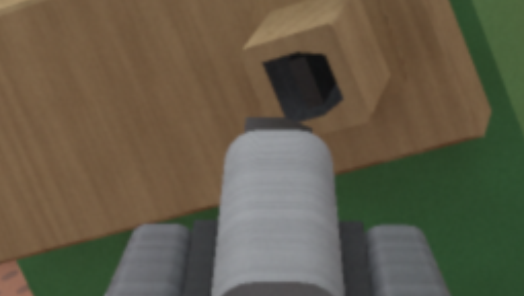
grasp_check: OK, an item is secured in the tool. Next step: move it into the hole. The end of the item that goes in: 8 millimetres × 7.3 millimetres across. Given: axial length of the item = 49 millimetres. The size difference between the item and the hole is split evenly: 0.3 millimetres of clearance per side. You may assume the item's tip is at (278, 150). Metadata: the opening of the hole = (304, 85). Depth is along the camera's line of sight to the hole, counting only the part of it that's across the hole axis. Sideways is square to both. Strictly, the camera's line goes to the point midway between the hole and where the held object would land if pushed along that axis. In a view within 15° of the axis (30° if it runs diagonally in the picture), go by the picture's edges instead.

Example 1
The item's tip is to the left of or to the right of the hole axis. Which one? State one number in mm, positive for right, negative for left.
1.3

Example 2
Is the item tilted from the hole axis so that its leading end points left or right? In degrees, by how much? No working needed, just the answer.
Left, 10°

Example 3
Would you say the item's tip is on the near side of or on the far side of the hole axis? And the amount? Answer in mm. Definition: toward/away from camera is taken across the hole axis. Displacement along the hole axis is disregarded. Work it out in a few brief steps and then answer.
Leading end at (278, 150), hole at (304, 85)
Gap along the axis ≈ 15.1 mm
Pushed straight in, it lands at (310, 97)
Its miss has a component of 7.2 px to the far side
Scale that way ≈ 7.47 px/mm
Offset = 7.2 / 7.47 = 1.0 mm
=> Far side, 1.0 mm

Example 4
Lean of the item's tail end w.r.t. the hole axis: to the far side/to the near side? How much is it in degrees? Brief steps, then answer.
Leading end at (278, 150)
30 mm back along its center line: (278, 261)
If it were straight, that would be at (198, 287)
The difference has a component of 56.4 px to the near side
At about 9.04 px/mm, that's 56.4 / 9.04 = 6.2 mm
Its tail end leans asin(6.2 / 30) = 12° that way, so its leading end points to the far side
=> Near side, 12°

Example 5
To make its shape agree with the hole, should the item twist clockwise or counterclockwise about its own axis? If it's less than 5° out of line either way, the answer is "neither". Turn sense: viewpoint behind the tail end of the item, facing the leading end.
Counterclockwise
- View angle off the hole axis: 27°
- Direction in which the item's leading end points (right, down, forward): [0.02, -0.25, 0.97]
